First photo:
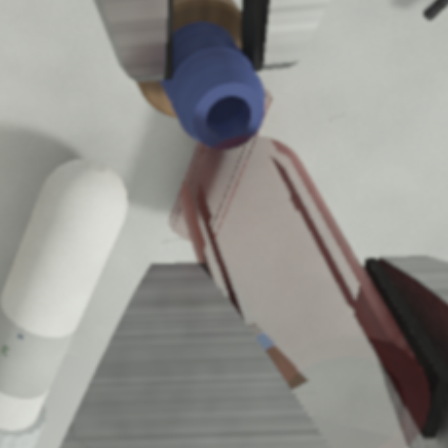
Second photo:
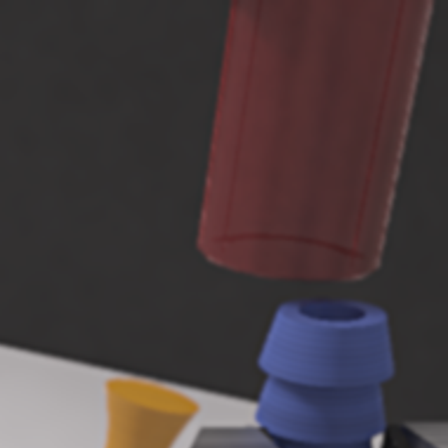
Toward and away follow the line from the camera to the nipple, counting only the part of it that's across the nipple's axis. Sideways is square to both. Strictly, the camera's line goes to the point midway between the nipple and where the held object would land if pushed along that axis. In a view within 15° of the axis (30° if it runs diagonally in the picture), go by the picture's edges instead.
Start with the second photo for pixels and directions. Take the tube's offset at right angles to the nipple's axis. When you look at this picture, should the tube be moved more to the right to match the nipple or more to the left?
right
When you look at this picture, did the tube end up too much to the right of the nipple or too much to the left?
left
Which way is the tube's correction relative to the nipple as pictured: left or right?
Right
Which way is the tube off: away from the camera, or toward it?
away
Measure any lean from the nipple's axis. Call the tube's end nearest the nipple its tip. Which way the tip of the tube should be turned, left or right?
It should be turned to the right.
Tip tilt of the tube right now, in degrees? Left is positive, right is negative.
+3.8°
